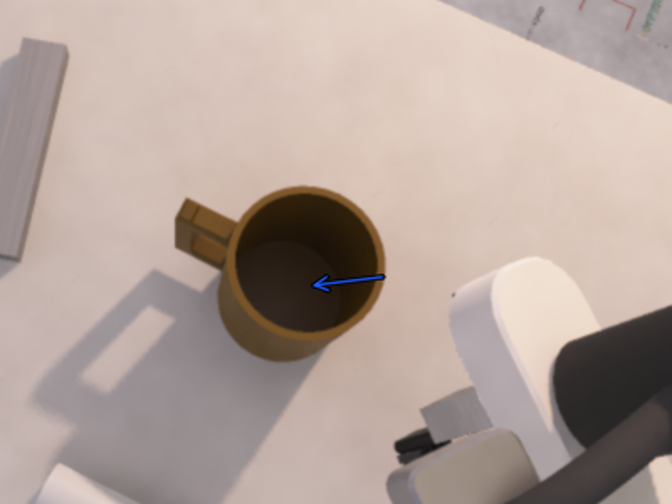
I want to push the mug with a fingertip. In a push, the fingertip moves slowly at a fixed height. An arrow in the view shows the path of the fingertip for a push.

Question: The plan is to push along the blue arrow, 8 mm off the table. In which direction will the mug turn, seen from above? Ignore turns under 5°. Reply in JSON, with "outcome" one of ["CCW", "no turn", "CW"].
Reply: {"outcome": "no turn"}
